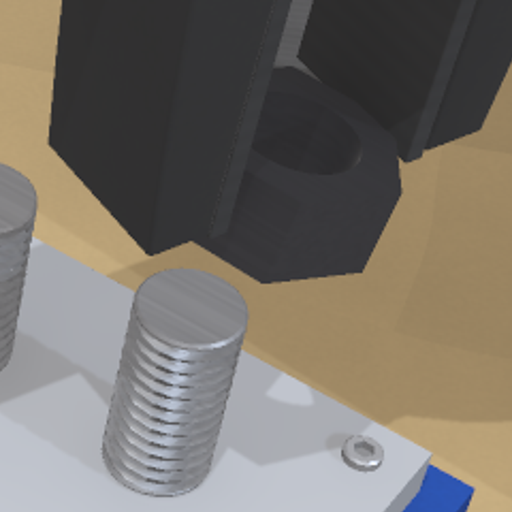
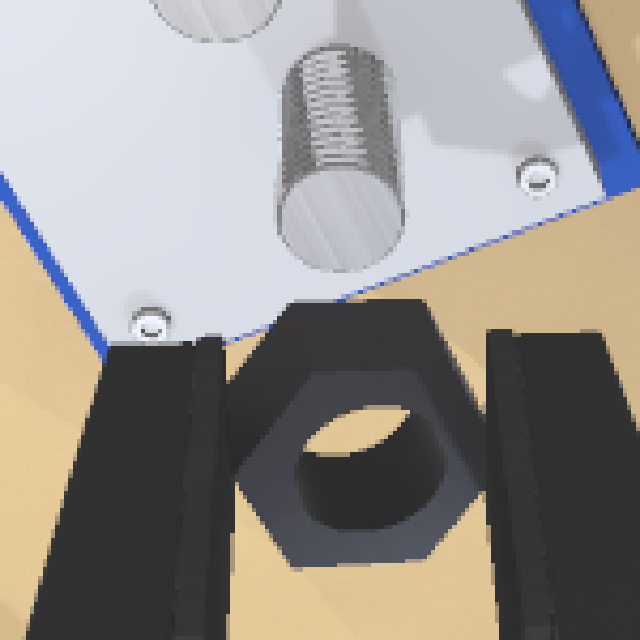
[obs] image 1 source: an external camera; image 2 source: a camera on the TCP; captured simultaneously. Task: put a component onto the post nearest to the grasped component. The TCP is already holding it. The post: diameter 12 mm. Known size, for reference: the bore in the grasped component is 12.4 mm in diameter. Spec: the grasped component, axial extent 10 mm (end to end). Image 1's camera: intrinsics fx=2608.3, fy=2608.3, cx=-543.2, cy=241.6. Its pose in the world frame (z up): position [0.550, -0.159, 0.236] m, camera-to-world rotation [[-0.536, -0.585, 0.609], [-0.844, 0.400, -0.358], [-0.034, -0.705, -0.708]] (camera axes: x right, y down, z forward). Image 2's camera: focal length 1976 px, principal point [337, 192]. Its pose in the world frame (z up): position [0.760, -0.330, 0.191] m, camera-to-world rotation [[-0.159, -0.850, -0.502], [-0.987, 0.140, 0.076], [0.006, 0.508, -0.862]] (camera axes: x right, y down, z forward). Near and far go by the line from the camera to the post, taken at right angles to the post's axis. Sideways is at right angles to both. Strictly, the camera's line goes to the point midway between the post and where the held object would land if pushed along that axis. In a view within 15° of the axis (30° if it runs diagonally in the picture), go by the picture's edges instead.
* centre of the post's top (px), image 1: [191, 306]
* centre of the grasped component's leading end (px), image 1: [259, 214]
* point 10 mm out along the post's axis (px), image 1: [208, 237]
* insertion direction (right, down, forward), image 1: [0.03, 0.71, 0.71]
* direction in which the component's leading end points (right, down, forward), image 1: [-0.15, 0.75, 0.64]
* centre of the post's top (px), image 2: [340, 220]
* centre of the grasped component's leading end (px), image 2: [344, 395]
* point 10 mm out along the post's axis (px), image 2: [341, 281]
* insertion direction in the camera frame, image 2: [-0.01, -0.51, 0.86]
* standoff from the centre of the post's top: 18.3 mm
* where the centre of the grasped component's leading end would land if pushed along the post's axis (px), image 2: [342, 275]
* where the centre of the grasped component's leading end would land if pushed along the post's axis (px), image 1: [226, 343]
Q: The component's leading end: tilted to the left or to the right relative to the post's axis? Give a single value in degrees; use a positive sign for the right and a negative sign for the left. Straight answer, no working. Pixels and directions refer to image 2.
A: -11
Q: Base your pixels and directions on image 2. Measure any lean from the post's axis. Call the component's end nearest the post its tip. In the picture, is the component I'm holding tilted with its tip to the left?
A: Yes
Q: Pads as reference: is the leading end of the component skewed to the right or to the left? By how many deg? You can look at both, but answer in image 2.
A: left, 11 deg
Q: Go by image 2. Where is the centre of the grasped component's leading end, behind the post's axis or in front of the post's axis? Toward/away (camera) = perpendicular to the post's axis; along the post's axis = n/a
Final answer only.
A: behind
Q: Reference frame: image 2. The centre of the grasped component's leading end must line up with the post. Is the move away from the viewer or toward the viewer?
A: toward
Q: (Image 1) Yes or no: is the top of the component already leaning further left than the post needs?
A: no
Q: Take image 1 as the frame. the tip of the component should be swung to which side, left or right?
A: right
